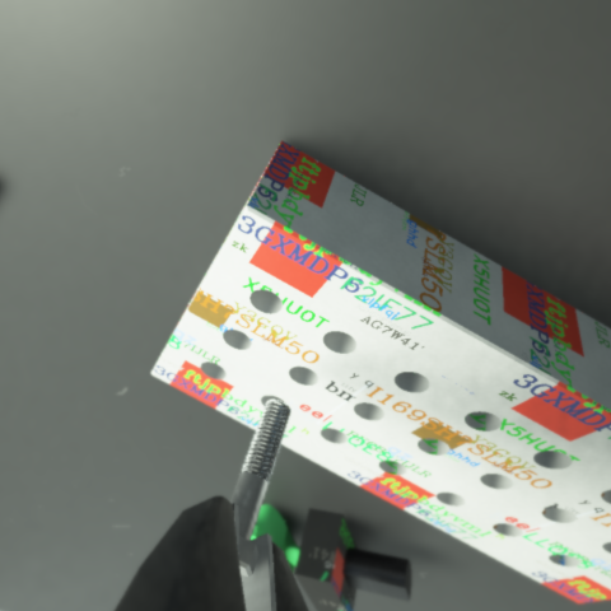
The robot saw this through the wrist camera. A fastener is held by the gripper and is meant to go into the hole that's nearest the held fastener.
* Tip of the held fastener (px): (279, 406)
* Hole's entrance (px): (303, 376)
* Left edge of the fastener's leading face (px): (266, 401)
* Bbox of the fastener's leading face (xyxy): [266, 398, 291, 414]
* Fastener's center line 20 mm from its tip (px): (241, 515)
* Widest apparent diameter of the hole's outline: 31 px
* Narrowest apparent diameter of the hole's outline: 18 px
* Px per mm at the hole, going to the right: 5.1
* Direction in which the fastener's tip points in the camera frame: [0.35, -0.69, 0.63]
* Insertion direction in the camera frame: [0.32, -0.66, 0.68]
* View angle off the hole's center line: 54.7°
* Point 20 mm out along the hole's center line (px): (276, 467)
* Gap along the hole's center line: 10.7 mm
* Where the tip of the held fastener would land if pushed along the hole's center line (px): (293, 361)
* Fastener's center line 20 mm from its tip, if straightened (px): (245, 514)

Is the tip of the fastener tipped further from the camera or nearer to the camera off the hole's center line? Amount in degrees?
Nearer, 3.3°

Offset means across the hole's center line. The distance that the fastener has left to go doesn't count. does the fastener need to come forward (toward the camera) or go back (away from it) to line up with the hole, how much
back, 3.8 mm

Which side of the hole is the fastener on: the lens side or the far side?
the lens side
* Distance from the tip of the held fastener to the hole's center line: 4.6 mm
